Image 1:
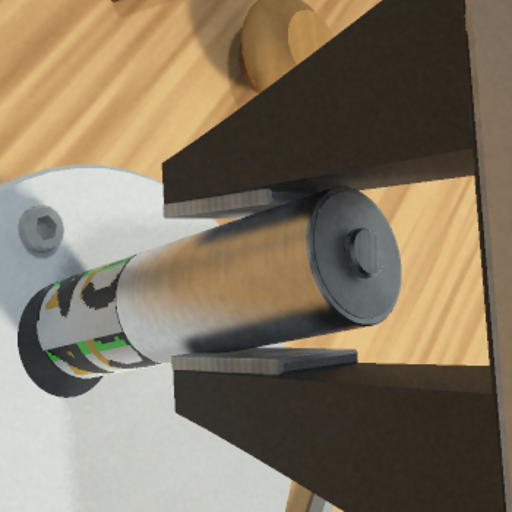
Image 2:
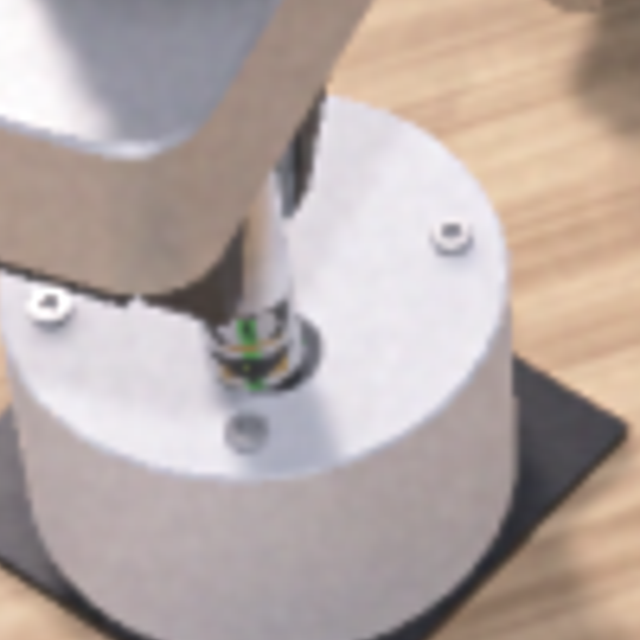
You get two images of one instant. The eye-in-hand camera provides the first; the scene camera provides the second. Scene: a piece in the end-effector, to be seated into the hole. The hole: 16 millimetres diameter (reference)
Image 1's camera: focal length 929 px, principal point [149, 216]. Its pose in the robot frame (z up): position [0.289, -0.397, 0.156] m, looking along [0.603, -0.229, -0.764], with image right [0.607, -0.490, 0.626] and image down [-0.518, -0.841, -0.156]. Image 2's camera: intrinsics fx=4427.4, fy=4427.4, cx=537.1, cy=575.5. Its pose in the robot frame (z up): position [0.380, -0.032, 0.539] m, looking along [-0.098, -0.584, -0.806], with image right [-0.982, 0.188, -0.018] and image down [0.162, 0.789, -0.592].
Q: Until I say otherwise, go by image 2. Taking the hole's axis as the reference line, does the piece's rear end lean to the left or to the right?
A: Left
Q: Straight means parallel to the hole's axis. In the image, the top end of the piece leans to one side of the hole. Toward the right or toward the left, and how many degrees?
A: Toward the left, 2°
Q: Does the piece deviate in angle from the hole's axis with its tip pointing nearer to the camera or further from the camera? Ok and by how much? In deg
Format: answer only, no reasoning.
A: 4° further
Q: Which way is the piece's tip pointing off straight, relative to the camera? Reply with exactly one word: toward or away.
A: away
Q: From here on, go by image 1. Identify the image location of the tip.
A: [79, 327]
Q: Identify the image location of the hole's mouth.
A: [67, 339]
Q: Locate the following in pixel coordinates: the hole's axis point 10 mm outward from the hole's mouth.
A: [109, 335]
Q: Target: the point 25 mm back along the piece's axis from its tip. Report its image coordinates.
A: [195, 297]
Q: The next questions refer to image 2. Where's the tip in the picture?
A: [253, 352]
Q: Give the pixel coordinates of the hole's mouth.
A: [268, 350]
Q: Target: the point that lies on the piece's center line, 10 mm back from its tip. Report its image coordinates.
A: [246, 311]
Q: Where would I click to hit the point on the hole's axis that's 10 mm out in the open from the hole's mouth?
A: [264, 306]
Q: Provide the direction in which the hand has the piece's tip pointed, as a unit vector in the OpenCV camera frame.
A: [0.04, 0.53, 0.85]
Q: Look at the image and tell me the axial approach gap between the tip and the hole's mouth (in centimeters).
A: 0.1
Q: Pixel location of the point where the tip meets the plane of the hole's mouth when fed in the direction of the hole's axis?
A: [253, 355]
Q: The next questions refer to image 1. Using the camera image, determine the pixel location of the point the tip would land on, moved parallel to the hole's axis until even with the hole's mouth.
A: [76, 327]
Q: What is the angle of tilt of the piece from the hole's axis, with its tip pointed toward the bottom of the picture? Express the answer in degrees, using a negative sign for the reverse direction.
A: 5
